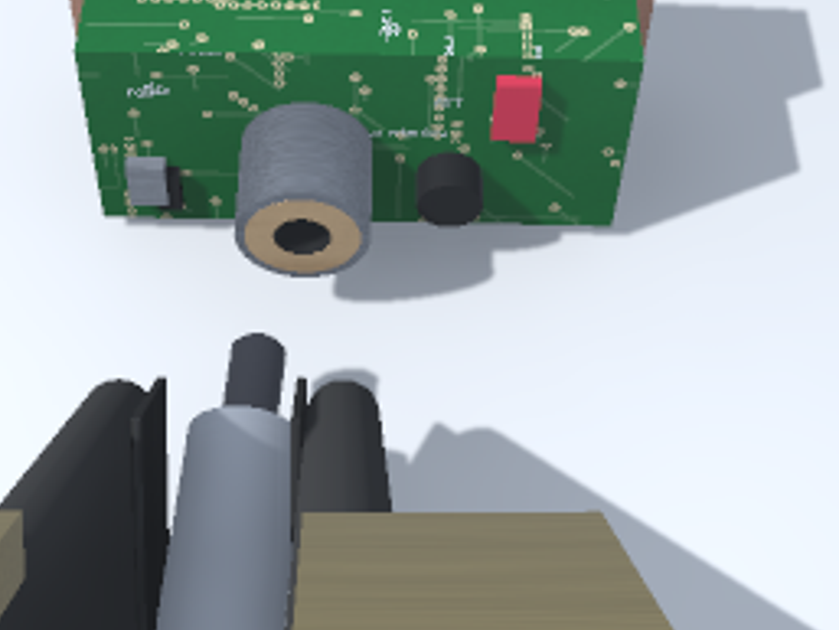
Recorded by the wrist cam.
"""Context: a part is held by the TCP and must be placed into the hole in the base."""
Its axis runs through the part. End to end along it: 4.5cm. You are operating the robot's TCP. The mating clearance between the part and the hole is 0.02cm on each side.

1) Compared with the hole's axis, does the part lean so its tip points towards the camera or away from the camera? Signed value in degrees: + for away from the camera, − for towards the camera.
0.7

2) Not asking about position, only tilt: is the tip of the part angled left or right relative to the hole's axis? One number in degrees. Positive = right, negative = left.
3.7

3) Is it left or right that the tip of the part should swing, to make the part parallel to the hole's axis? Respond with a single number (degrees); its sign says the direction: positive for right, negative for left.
-3.7

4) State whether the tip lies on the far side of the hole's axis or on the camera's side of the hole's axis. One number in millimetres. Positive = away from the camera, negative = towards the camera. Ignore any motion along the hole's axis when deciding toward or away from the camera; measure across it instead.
4

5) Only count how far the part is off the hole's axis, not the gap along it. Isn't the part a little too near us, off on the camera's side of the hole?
No

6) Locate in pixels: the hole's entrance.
[302, 237]

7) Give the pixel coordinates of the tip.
[259, 344]

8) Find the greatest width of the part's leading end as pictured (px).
39

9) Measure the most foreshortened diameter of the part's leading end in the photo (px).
22

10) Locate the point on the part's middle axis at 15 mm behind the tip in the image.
[241, 474]

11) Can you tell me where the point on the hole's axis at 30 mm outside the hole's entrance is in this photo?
[289, 499]

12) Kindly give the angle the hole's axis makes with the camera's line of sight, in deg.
52.3

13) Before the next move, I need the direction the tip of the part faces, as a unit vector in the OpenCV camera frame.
[0.09, -0.80, 0.59]

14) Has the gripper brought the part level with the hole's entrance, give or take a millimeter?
No

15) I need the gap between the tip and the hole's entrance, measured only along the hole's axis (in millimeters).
10

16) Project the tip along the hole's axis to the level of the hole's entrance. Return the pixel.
[265, 261]

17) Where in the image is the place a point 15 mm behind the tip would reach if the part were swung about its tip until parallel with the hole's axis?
[251, 476]

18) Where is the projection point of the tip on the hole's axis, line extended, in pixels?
[298, 320]
